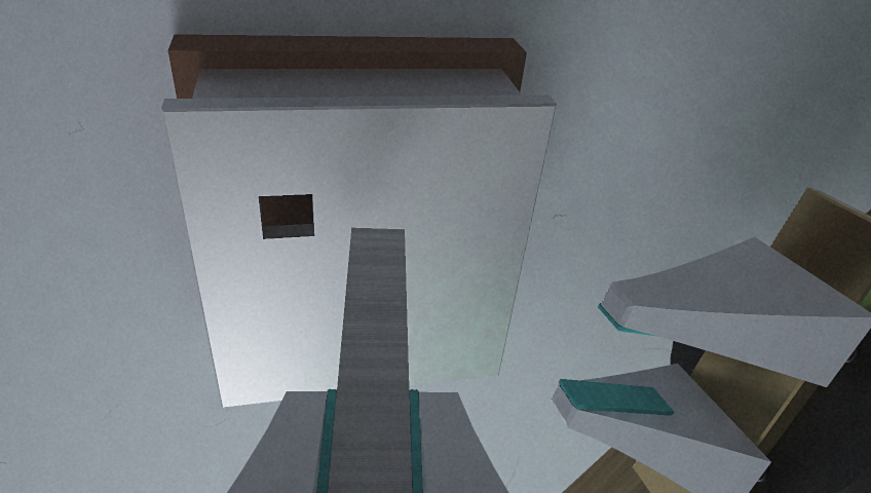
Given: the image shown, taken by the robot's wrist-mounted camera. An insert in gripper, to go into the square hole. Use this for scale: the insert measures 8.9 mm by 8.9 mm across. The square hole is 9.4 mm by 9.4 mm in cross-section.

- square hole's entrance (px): (287, 216)
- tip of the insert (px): (377, 249)
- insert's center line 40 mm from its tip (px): (371, 452)
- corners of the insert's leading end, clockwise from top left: (351, 227), (404, 229), (402, 269), (351, 268)
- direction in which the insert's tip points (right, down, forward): [-0.06, -0.60, 0.80]
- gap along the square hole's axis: 11.5 mm
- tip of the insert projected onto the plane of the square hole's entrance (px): (369, 212)
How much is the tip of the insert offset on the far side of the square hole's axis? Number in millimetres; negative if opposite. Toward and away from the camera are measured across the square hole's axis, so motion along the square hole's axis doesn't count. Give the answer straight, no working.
1.0
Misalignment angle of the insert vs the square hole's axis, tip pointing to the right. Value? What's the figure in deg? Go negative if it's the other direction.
9
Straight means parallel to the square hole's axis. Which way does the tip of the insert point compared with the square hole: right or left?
Right
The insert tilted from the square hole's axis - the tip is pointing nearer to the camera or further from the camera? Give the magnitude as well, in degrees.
0 deg
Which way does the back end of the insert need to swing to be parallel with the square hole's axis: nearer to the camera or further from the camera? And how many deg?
0 deg
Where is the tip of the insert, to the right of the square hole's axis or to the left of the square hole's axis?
right
